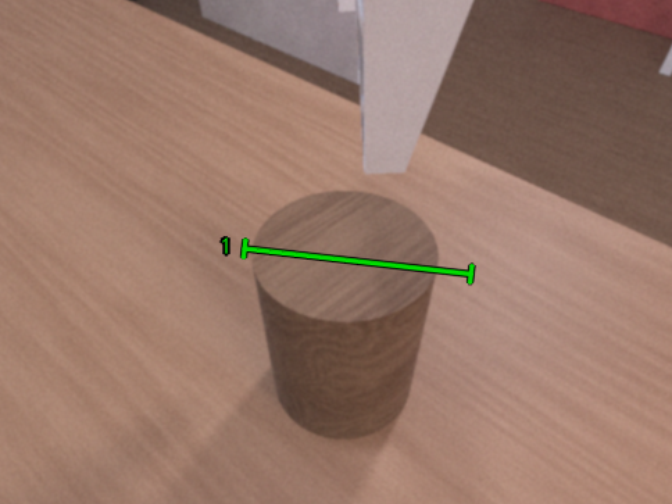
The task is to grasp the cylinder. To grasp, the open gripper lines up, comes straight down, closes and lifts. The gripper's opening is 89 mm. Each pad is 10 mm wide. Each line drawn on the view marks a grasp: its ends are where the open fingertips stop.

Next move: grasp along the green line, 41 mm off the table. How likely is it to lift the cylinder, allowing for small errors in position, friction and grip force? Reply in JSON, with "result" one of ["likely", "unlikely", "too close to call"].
{"result": "unlikely"}
